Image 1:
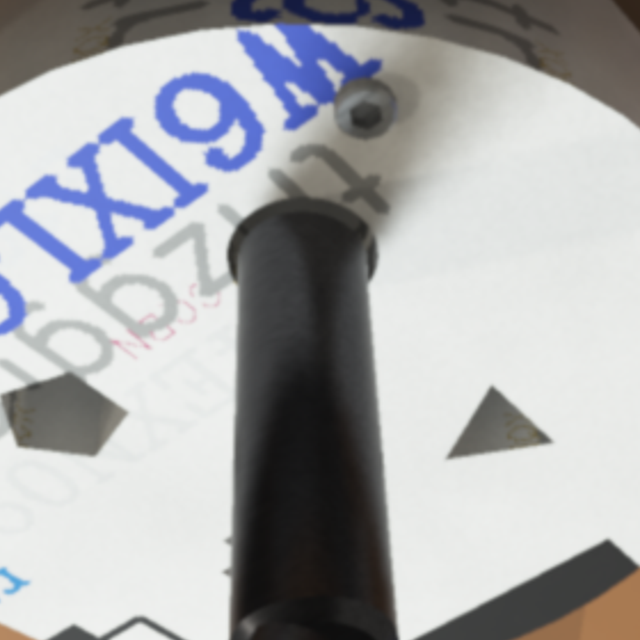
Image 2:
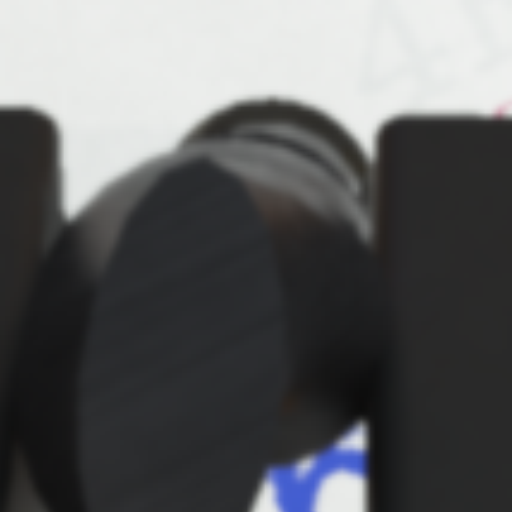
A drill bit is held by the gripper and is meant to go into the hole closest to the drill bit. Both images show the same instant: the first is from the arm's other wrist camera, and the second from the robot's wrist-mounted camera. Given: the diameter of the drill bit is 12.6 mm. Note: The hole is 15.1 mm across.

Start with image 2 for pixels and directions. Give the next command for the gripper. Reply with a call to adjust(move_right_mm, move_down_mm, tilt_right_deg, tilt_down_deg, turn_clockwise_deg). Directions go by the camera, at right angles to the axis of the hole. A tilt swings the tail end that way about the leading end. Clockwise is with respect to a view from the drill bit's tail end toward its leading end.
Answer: adjust(0.0, -0.5, 0, 0, 0)
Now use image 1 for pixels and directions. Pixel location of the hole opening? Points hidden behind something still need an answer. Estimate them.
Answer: (303, 257)
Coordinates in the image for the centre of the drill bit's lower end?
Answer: (302, 254)
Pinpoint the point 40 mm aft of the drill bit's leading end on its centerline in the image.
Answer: (312, 582)
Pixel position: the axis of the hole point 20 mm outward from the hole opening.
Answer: (307, 401)
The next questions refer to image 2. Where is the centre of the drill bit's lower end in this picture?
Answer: (268, 220)
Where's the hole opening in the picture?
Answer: (268, 211)
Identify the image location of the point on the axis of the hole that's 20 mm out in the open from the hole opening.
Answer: (261, 223)
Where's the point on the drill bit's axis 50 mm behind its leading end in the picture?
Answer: (243, 265)
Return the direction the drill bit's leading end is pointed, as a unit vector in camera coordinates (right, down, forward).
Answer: [-0.03, 0.11, 0.99]
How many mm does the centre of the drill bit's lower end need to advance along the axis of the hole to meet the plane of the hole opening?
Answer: 0 mm
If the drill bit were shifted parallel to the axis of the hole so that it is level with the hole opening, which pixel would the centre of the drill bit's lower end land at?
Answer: (268, 219)
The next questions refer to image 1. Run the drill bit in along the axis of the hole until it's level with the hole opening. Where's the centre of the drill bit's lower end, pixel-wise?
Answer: (302, 253)
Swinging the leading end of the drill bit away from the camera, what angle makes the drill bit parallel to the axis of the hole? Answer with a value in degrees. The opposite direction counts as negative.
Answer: 0
